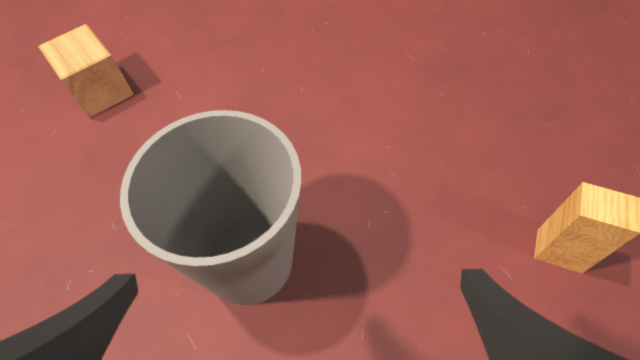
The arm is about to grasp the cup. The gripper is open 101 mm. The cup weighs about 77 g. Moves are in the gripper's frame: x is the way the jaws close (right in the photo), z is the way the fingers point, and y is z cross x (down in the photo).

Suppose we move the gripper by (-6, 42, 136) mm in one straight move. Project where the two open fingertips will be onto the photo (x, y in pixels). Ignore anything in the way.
(224, 223) and (383, 220)

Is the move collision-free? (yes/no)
no
